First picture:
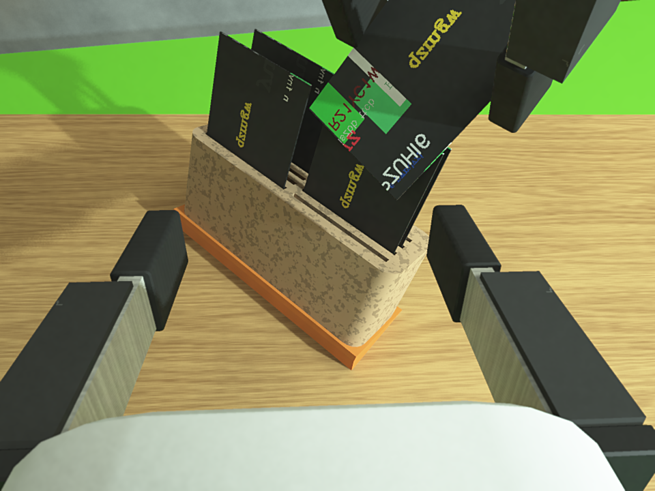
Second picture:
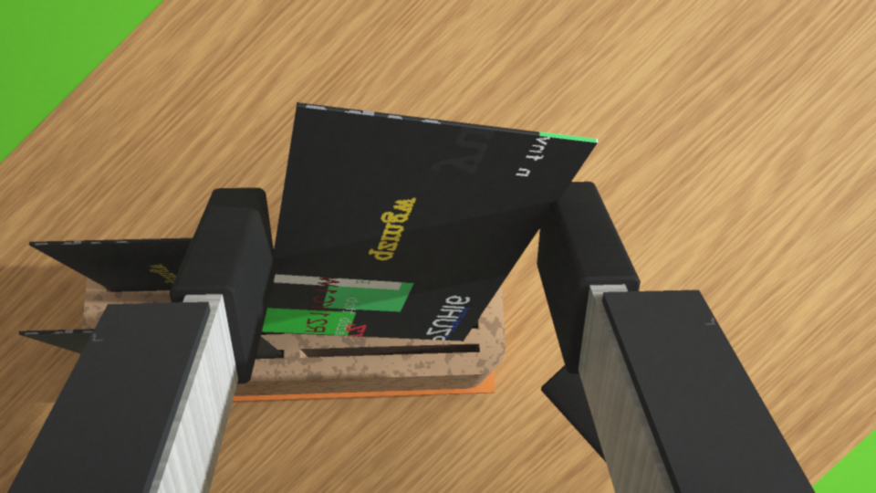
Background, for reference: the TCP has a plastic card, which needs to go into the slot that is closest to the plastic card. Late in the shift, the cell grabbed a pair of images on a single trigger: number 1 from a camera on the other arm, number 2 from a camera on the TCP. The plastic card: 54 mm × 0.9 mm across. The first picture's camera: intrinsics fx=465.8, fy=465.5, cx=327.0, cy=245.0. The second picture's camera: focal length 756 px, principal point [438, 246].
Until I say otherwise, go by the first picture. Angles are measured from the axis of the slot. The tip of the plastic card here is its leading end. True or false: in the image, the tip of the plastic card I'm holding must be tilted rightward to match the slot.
True
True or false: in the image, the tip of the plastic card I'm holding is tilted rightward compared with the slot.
False
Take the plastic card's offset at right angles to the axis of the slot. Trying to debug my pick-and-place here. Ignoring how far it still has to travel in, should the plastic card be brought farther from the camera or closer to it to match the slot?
Closer
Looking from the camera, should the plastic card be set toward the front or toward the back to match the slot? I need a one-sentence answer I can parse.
It should be set toward the front.
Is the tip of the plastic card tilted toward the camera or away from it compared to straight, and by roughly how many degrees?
Toward the camera, 9°
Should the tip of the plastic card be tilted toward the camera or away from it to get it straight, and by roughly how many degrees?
Away from the camera, 9°
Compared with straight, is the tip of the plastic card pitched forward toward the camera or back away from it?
The tip is pitched forward toward the camera.
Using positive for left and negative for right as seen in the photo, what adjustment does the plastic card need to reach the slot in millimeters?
-5 mm
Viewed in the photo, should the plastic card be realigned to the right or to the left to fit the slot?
Right
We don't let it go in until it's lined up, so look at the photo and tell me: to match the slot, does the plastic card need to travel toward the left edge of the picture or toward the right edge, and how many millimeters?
Toward the right edge, 5 mm
